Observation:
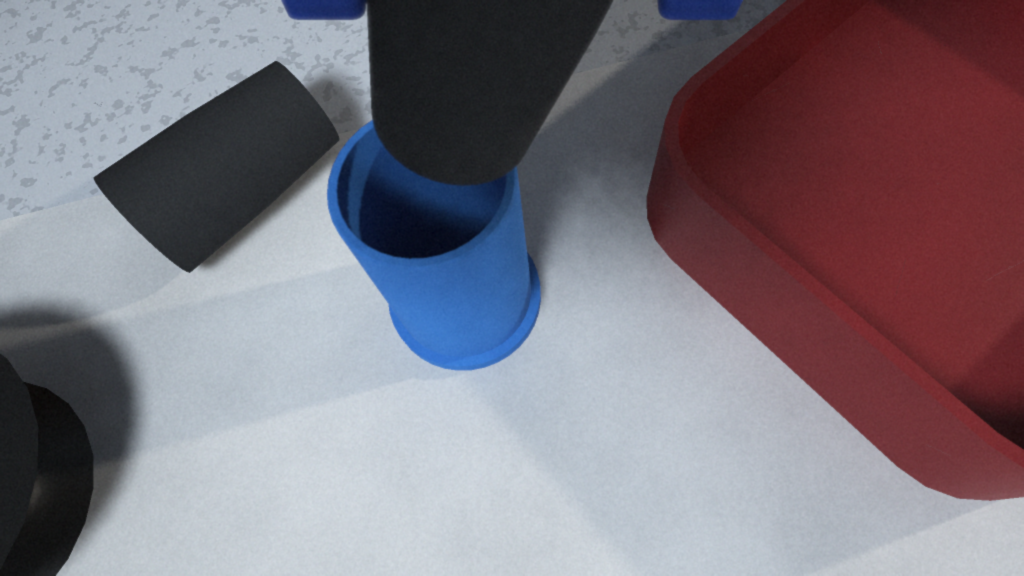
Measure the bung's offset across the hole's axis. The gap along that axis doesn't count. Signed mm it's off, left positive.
-7 mm
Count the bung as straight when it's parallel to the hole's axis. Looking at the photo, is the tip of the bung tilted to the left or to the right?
To the left.
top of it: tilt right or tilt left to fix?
left
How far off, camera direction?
1 mm too far from the camera.
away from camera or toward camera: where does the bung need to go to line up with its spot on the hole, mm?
toward camera, 1 mm
